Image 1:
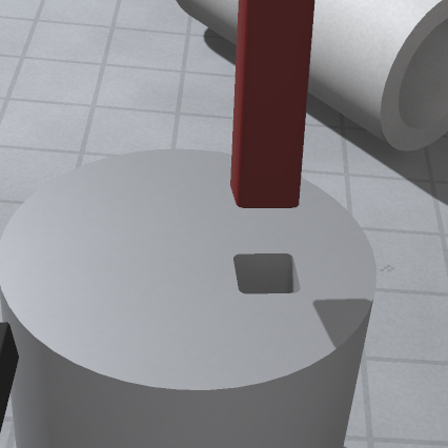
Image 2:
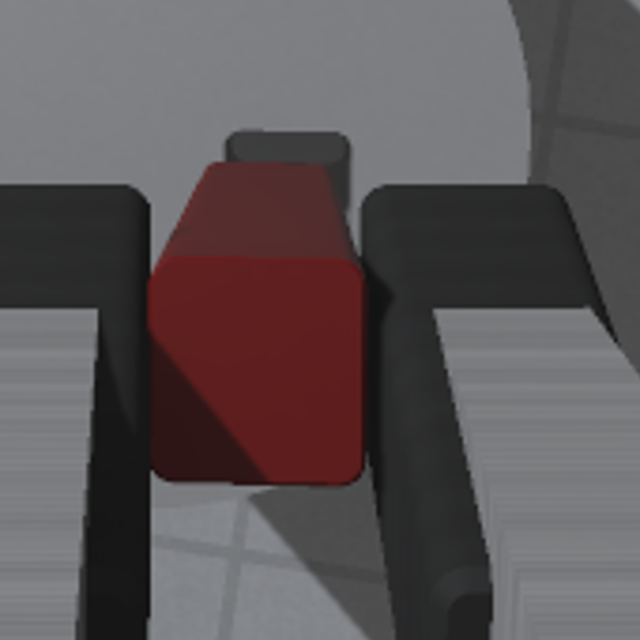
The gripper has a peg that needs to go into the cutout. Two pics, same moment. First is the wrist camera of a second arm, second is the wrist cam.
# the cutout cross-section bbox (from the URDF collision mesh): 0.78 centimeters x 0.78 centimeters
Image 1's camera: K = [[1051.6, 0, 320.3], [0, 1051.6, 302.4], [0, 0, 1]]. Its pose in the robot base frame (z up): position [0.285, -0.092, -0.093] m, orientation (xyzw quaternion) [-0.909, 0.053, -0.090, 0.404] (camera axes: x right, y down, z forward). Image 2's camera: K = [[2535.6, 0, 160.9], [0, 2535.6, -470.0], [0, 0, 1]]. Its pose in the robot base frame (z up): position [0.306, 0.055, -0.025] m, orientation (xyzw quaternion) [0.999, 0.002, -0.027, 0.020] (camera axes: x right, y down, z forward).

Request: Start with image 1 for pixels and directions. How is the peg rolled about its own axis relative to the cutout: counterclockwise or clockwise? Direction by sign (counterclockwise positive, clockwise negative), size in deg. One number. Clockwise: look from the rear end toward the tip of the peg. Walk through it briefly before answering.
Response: Across its tip, its midline runs from (233, 196) to (294, 196)
Matched to the cutout, that would run from (233, 196) to (294, 196)
So it's rolled about 0°
Answer: 0
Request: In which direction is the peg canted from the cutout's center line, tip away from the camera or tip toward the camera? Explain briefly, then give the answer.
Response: Tip at (264, 196)
20 mm back along its center line: (274, 30)
If it were straight, that would be at (279, 45)
The difference has a component of 19.3 px away from the camera
At about 4.31 px/mm, that's 19.3 / 4.31 = 4.5 mm
Its rear end leans asin(4.5 / 20) = 13° that way, so its tip points toward the camera
Answer: Toward
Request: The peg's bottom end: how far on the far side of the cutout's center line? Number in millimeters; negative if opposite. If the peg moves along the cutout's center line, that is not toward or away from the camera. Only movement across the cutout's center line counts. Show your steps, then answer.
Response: Image 1: tip at (264, 196), cutout at (266, 273)
Image 2: tip at (267, 230), cutout at (287, 194)
Let g be the gap along the axis, d the offset away from image 1's camera, and s the offset to the right in image 1
s ≈ -1.3 mm
In image 1 it looks 9.2 mm out along the axis: 0.77 g + 0.64 d = 9.2
In image 2 it looks 2.0 mm out along the axis: 0.29 g - 0.94 d + 0.18 s = 2.0
Solving: g = 11.1 mm, d = 1.0 mm
Answer: 1.0
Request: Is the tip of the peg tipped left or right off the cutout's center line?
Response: Right
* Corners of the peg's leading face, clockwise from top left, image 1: (229, 183), (289, 184), (300, 208), (236, 208)
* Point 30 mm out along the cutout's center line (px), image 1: (290, 61)
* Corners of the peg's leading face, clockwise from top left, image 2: (202, 161), (334, 163), (333, 300), (201, 297)
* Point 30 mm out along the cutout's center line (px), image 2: (285, 377)
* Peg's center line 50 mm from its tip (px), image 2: (259, 340)
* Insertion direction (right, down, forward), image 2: [0.05, -0.04, 1.00]
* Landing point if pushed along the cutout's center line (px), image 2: (269, 173)
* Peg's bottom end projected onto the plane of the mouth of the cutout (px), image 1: (256, 266)
